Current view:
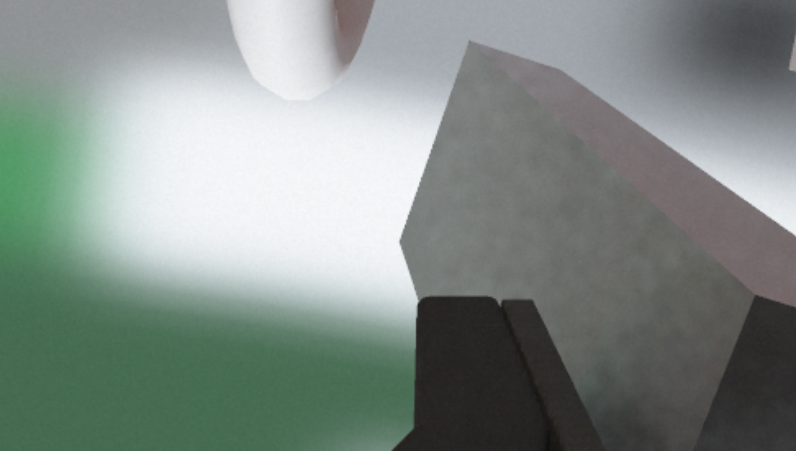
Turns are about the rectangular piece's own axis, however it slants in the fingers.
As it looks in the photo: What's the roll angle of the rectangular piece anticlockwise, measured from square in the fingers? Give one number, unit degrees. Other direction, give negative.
-18
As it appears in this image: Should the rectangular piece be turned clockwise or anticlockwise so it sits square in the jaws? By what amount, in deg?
anticlockwise, 18°
